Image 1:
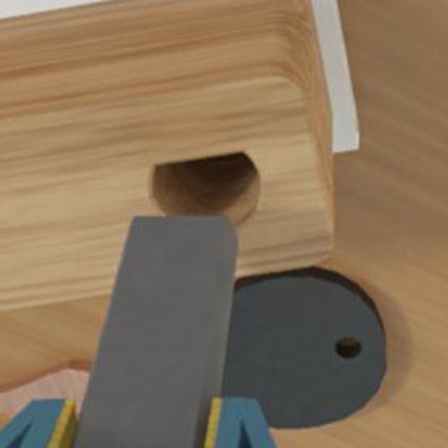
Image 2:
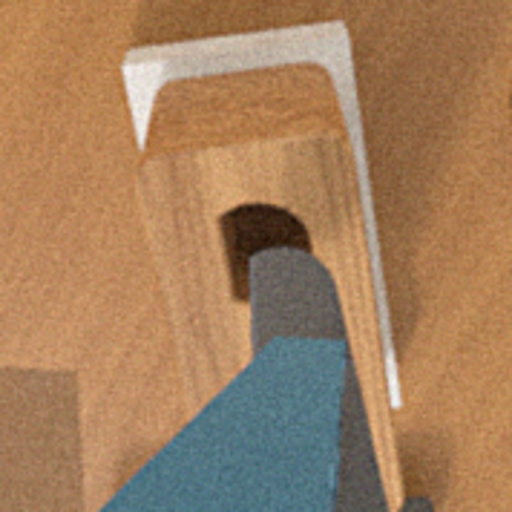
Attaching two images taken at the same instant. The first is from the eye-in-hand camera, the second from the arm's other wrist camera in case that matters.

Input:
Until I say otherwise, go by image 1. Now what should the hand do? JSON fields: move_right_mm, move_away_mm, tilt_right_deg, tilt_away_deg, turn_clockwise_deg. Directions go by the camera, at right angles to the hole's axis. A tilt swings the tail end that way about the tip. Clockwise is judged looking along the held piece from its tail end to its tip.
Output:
{"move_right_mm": 1.4, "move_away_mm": -2.6, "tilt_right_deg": 1, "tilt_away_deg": -2, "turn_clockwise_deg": -10}
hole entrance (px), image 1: [206, 188]
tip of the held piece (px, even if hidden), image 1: [183, 240]
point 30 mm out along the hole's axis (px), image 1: [179, 355]
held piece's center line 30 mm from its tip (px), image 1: [145, 433]
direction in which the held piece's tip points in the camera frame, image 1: [0.02, -0.56, 0.83]
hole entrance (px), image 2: [258, 254]
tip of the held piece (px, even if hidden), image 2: [282, 296]
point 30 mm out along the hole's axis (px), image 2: [264, 383]
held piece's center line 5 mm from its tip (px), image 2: [285, 317]
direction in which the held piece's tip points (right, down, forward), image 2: [-0.20, -0.41, 0.89]
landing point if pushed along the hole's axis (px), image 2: [280, 271]
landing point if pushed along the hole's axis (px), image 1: [189, 207]
